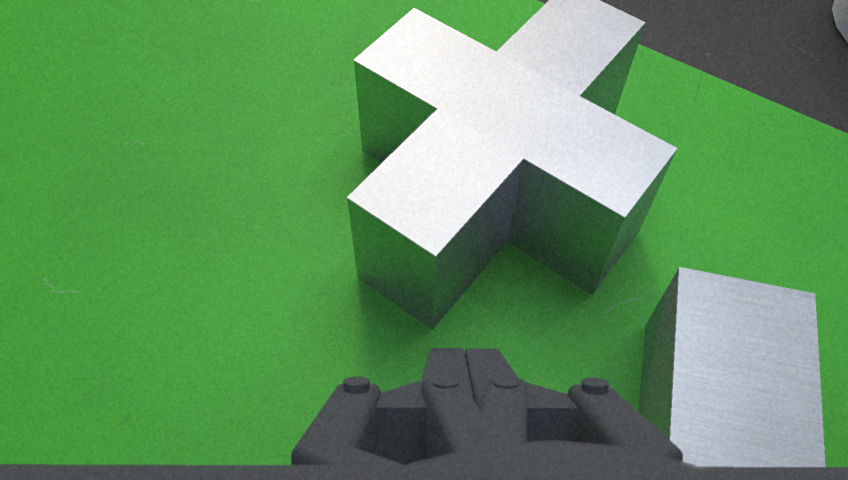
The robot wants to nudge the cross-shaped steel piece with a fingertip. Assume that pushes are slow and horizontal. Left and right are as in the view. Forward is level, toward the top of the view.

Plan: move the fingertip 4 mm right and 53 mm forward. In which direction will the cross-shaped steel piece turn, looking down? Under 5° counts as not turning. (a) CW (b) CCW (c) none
a

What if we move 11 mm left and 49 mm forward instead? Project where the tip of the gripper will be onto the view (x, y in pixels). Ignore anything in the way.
(414, 191)

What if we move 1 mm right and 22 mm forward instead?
(465, 288)
